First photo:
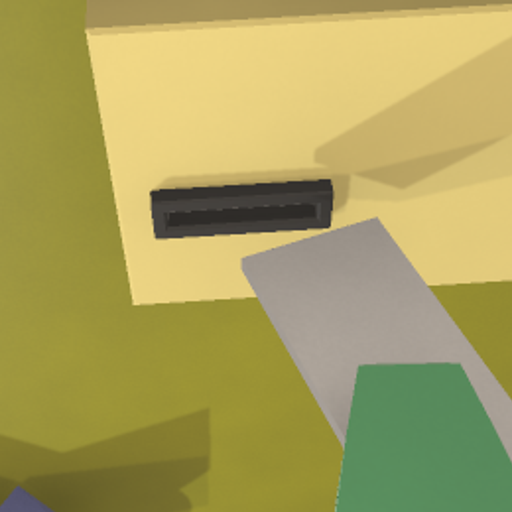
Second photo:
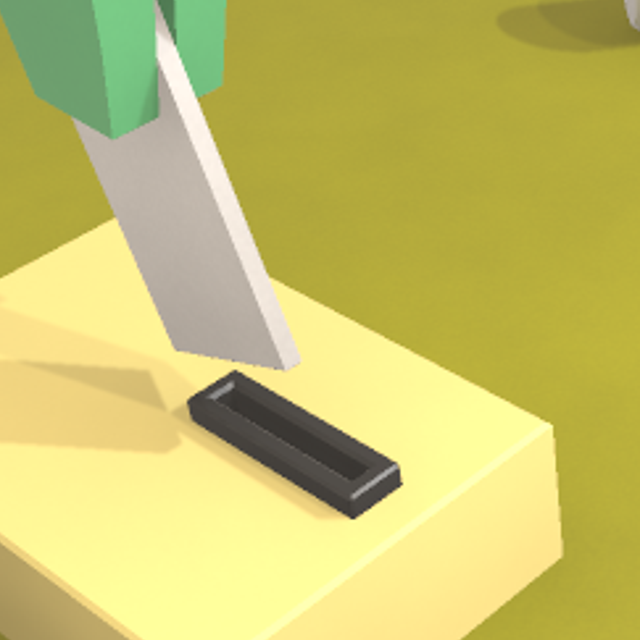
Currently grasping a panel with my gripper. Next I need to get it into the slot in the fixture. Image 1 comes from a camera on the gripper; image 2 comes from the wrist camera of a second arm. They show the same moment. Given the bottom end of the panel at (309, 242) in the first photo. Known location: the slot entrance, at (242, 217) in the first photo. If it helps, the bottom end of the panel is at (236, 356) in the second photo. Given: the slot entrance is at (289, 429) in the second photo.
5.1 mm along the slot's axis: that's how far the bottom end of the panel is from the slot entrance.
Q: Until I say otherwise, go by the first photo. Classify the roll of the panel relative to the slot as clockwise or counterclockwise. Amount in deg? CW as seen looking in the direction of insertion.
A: 0 degrees
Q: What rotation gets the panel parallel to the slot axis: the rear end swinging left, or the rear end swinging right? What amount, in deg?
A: Left, 18 degrees
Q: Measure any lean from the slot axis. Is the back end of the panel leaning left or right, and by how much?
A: Right, 18°
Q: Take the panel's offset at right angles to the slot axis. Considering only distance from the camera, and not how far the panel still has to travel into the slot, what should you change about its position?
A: Move it closer to the camera
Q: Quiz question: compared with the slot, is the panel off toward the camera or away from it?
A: Away from it
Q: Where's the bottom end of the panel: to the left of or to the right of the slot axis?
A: Right
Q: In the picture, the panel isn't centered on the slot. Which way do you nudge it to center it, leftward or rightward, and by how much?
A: Leftward, 10.5 mm
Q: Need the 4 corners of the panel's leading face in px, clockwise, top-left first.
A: (240, 257), (376, 216), (374, 227), (240, 268)
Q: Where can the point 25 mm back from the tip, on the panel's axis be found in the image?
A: (378, 347)
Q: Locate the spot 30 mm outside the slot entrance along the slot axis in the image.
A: (257, 353)
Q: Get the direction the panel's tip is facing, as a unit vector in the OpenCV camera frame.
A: [-0.38, -0.76, 0.53]
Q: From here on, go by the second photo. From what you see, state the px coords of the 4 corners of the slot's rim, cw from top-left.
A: (213, 396), (232, 384), (369, 465), (350, 478)
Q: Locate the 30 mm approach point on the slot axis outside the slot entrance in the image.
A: (245, 220)
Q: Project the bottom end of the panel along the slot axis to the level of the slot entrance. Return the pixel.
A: (243, 389)
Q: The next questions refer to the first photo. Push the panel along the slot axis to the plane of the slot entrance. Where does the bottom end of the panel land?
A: (305, 221)
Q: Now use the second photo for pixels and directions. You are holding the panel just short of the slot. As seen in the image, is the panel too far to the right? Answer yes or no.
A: No
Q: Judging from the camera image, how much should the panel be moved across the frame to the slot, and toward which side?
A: 4.4 mm toward the right
